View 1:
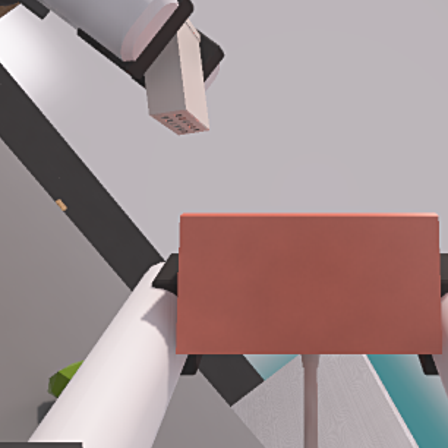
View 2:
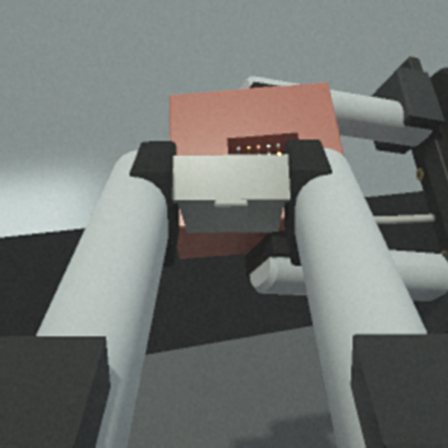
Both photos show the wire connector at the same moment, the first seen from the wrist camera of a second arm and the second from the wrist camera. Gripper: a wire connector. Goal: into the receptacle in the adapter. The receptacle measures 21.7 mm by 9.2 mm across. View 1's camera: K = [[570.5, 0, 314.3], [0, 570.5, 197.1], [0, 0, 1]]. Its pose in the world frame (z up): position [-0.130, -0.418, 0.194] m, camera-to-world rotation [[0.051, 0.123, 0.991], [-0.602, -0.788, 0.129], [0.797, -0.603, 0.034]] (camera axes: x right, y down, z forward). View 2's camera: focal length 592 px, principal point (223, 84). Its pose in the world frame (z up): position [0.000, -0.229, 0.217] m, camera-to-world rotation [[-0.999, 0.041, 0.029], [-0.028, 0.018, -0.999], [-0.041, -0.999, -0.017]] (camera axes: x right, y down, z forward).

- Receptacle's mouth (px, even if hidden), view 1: (310, 223)
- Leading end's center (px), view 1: (181, 124)
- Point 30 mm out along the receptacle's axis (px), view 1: (310, 88)
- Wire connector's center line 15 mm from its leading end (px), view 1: (174, 64)
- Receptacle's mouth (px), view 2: (263, 148)
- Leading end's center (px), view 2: (232, 214)
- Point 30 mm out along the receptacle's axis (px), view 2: (264, 90)
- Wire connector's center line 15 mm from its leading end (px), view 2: (231, 194)
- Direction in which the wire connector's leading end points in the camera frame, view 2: [0.02, 0.47, 0.88]
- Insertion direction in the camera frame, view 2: [0.05, 0.59, 0.81]
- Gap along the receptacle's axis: 25 mm
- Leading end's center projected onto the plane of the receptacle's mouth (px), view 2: (235, 252)
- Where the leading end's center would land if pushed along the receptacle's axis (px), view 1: (178, 226)
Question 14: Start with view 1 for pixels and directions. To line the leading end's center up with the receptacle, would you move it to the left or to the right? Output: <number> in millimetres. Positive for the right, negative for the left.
+30
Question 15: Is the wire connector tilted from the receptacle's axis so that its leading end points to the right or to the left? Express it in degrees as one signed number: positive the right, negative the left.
+8
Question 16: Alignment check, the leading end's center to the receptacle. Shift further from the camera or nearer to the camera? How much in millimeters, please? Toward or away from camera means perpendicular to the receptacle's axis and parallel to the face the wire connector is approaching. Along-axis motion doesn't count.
15 mm nearer
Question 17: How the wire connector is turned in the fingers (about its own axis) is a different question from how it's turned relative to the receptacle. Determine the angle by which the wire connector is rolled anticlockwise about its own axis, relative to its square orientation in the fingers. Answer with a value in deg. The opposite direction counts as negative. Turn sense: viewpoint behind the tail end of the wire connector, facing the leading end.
0
